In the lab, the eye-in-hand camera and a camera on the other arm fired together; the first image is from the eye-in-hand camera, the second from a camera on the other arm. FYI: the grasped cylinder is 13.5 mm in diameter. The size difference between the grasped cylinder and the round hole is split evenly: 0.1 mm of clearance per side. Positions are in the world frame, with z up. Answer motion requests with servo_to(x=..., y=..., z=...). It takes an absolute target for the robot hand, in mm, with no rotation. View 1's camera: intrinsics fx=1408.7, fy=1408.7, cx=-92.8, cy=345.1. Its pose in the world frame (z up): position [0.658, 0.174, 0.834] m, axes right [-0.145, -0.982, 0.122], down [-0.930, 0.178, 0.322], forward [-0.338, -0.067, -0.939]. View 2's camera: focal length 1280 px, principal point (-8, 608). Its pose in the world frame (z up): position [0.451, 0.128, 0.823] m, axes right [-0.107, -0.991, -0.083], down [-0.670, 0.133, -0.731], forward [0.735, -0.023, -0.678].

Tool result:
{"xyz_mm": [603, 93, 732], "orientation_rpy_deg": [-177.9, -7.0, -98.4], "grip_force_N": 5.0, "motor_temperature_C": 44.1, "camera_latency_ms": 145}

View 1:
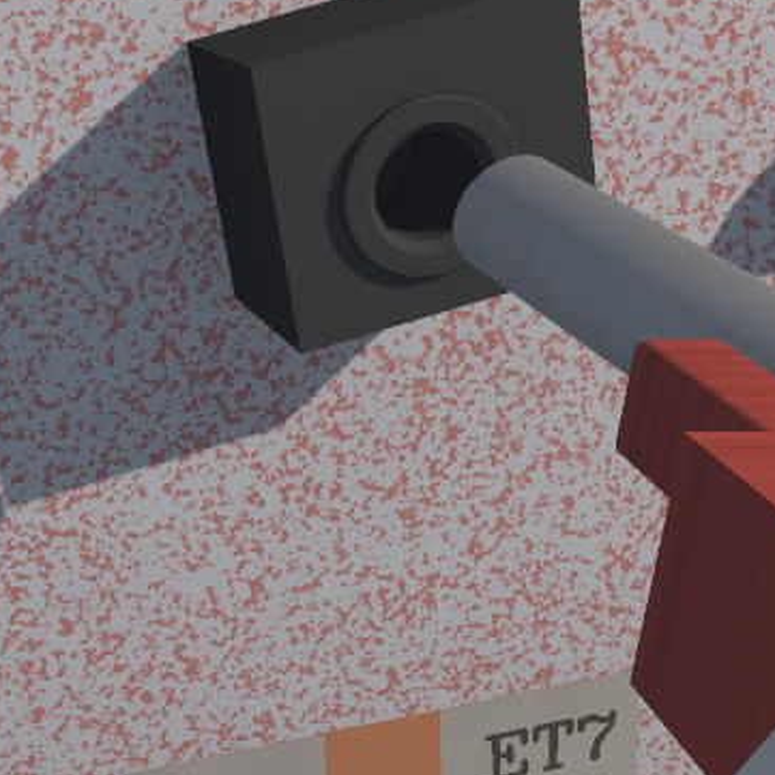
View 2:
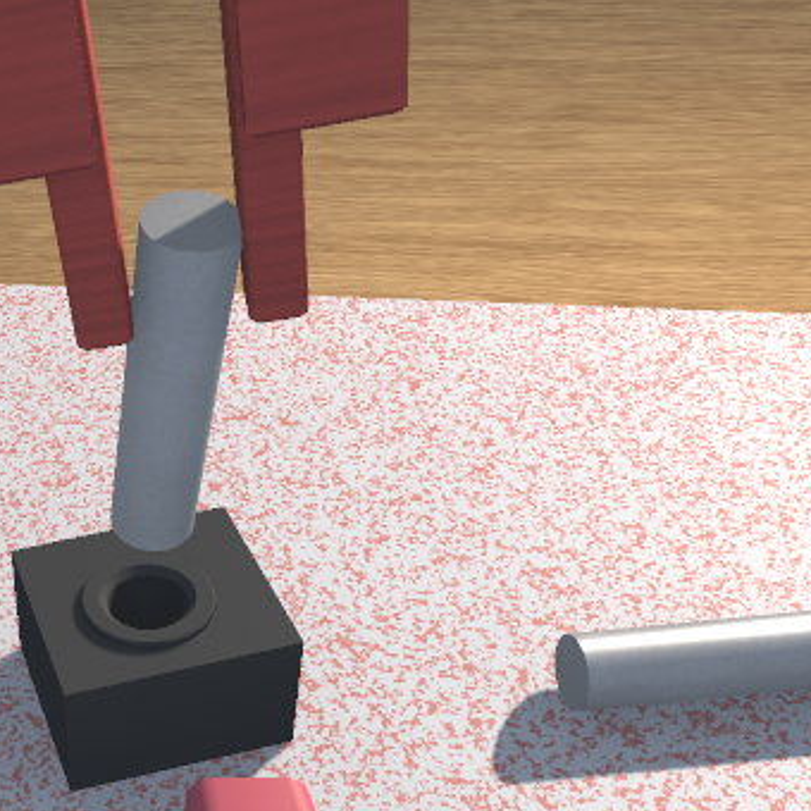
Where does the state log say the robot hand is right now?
[603, 93, 732]
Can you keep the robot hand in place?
servo_to(x=603, y=93, z=732)
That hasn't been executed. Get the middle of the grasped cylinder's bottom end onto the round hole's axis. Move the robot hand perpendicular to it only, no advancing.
servo_to(x=602, y=94, z=732)
